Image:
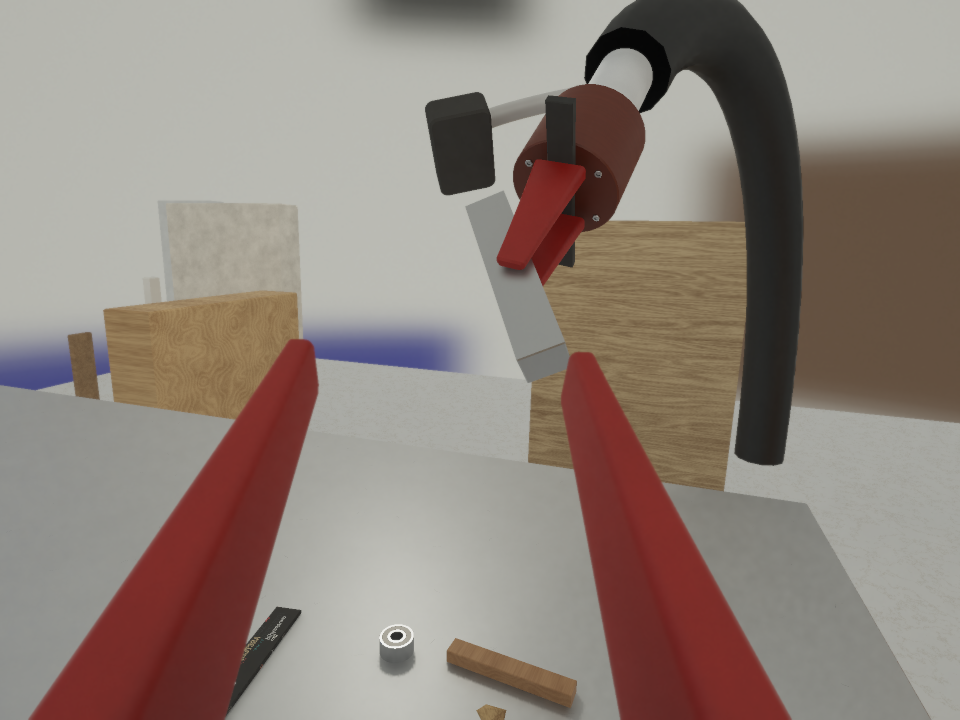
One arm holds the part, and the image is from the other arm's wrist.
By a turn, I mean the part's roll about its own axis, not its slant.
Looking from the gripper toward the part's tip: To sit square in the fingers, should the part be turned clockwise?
no
